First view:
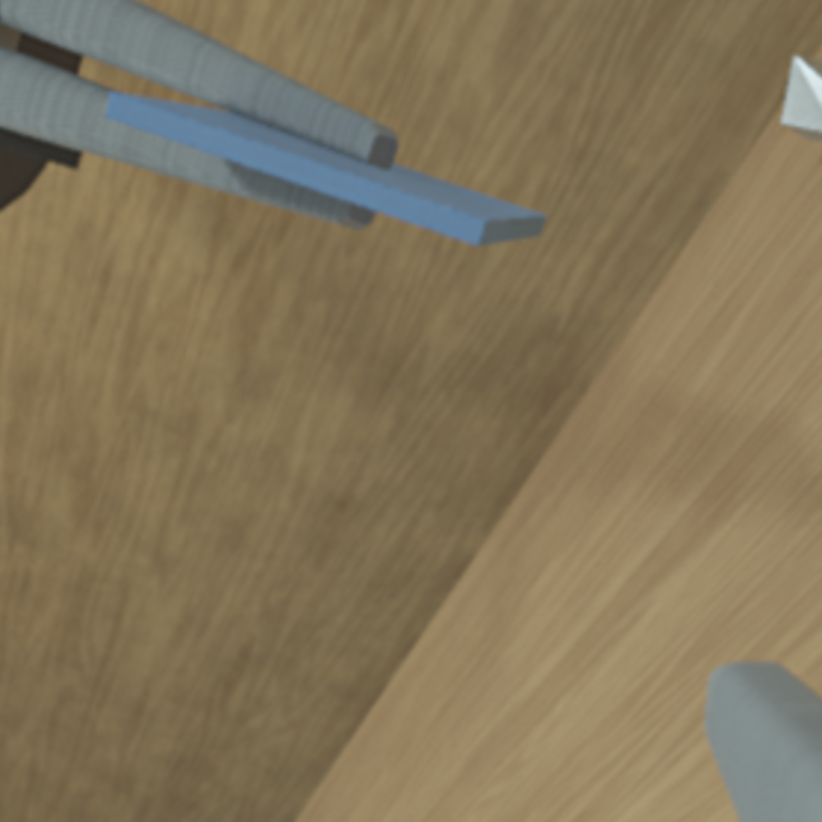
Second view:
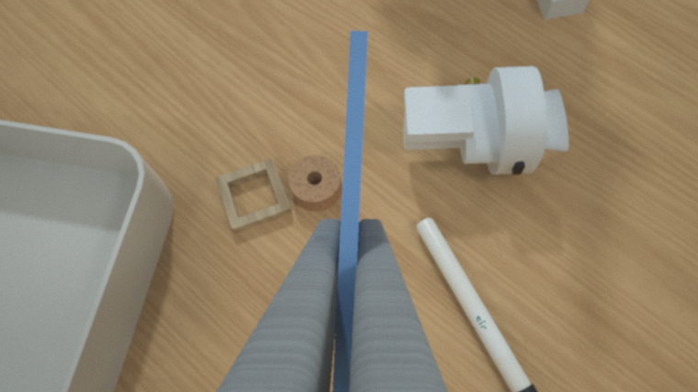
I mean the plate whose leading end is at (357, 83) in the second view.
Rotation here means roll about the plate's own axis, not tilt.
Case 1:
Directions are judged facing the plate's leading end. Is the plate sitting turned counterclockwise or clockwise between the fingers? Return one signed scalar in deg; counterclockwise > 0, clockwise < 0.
2
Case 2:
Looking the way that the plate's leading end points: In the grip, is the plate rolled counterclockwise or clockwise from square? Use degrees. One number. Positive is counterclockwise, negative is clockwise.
-2
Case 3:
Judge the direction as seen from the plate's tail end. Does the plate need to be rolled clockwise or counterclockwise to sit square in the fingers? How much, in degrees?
Counterclockwise, 2°
